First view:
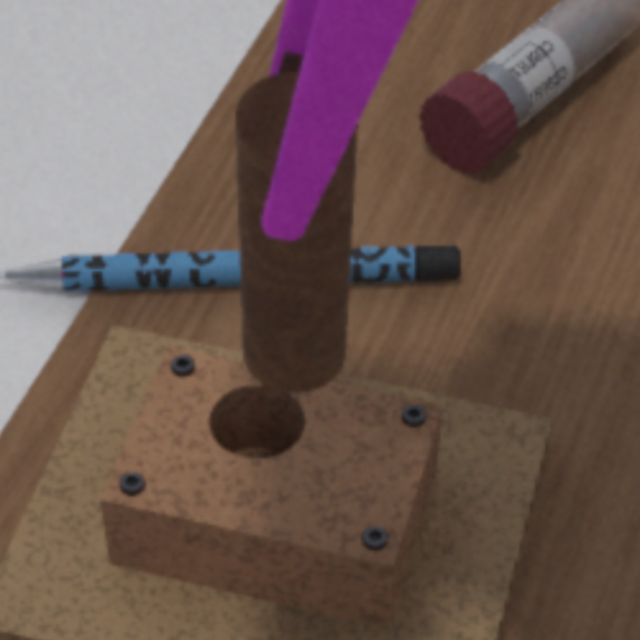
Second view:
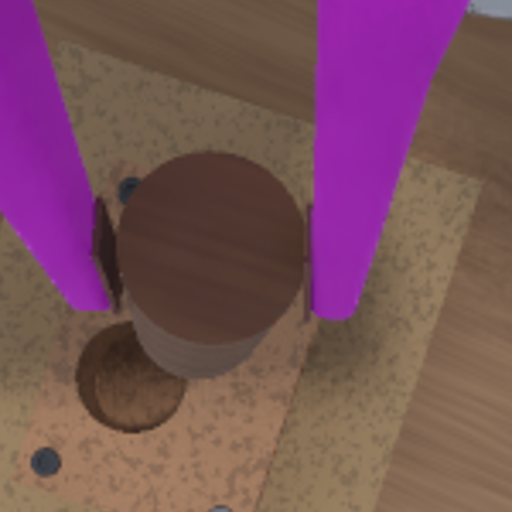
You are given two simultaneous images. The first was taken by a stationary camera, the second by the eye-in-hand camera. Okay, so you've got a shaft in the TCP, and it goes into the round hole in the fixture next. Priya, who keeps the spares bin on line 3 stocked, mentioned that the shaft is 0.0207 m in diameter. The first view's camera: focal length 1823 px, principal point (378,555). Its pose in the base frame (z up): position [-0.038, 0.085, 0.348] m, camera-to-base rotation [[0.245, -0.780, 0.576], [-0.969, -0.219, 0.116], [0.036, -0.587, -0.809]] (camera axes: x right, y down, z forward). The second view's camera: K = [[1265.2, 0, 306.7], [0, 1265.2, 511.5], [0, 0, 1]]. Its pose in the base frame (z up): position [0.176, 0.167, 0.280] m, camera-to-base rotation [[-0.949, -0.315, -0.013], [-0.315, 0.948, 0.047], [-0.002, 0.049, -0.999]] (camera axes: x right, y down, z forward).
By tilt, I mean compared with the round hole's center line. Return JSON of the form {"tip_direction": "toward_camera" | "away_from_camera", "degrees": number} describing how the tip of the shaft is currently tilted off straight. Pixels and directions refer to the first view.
{"tip_direction": "away_from_camera", "degrees": 6}
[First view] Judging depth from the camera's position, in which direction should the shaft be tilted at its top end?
Away from the camera's position
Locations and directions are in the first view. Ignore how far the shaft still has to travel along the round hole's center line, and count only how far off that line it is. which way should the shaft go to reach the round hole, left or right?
left
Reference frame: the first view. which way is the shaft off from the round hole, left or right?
right
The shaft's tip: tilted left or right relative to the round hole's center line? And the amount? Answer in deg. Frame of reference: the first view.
0°
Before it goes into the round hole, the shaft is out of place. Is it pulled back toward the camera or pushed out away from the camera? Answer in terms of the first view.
Pulled back
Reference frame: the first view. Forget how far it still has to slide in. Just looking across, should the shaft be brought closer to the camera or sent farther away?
farther away
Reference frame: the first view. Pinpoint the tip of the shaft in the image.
(294,350)
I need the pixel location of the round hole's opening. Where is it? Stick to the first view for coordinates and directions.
(257,421)
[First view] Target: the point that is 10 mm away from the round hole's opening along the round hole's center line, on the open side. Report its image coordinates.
(256,391)
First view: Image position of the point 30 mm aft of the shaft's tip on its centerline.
(295,255)
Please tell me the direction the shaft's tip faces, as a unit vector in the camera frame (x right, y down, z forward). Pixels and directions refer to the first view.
[-0.05, 0.49, 0.87]
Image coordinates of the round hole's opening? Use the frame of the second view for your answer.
(131,377)
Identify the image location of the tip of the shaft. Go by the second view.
(198,315)
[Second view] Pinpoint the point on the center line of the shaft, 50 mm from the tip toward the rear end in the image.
(208,270)
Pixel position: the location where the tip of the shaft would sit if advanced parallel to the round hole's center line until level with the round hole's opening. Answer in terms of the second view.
(217,337)
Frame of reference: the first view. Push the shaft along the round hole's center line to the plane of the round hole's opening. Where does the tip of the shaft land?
(294,478)
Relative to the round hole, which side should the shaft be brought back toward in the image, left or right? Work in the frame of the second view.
Left
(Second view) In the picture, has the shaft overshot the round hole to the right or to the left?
It has overshot to the right.
